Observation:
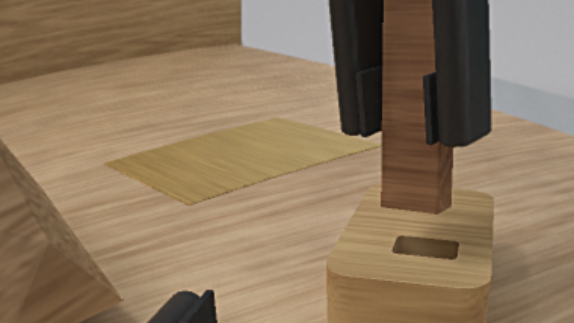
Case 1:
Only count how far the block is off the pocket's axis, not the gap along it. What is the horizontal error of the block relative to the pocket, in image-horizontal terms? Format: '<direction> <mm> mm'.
left 3.8 mm
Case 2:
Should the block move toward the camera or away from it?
away
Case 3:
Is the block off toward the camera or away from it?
toward
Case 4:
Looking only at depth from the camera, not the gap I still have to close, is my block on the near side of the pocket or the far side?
It's on the near side.
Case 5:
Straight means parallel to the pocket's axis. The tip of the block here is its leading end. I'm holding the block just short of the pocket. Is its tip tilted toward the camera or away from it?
Toward the camera.
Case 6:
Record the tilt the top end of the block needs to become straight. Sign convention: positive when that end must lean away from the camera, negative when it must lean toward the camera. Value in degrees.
-9°
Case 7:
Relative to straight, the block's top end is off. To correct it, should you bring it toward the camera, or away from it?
toward
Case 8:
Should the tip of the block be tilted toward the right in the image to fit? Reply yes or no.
no
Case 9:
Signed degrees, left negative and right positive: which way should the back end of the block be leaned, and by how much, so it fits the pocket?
+2°
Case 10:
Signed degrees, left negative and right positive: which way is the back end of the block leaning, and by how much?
-2°
